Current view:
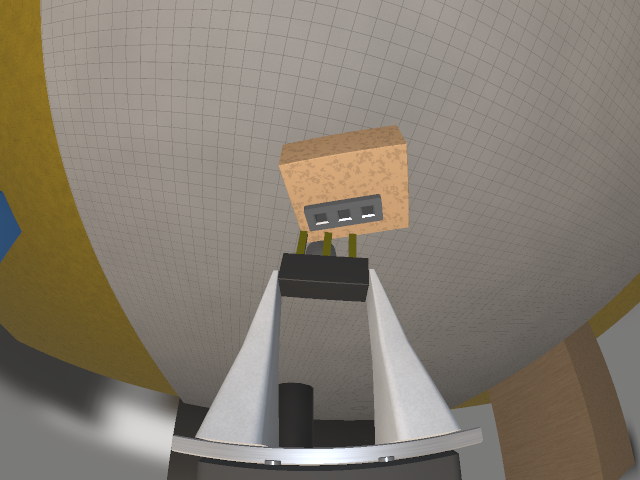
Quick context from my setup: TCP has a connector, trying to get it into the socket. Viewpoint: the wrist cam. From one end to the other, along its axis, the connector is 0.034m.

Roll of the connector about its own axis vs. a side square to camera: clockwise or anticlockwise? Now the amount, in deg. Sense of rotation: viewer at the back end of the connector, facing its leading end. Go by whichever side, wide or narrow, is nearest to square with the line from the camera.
anticlockwise, 3°

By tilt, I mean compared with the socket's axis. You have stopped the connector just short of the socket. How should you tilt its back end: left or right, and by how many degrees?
Right, 5°

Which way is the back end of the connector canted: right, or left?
It's canted left.

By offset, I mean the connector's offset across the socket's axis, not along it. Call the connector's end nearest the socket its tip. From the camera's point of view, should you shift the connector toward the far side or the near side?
The near side

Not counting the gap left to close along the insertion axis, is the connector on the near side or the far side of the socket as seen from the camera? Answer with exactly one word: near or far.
far

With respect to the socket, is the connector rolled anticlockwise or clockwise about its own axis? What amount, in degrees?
clockwise, 12°

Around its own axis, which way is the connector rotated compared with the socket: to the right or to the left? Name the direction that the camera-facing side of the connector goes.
right
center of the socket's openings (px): (344, 215)
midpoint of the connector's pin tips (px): (328, 234)
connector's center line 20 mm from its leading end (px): (325, 265)
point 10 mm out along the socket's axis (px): (345, 228)
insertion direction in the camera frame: [0.00, -0.70, 0.71]
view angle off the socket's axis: 40°
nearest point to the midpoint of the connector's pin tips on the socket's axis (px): (345, 227)
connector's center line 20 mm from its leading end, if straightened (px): (329, 265)
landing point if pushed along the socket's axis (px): (327, 222)
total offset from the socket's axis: 9.6 mm
